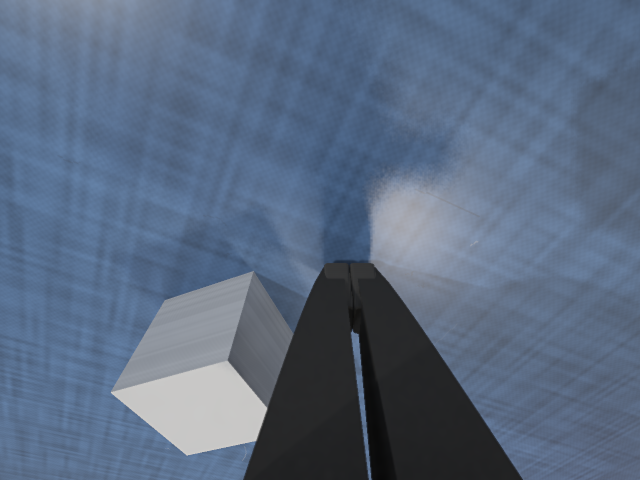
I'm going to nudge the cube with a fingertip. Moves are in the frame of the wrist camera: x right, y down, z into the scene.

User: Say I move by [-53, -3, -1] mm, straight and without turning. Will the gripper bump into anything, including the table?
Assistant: Yes

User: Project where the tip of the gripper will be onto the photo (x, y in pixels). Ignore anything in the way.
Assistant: [212, 268]

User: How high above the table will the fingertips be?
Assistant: 5 mm

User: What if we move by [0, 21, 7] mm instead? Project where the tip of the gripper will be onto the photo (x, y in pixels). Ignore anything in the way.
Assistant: [347, 324]

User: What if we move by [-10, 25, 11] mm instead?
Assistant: [322, 330]
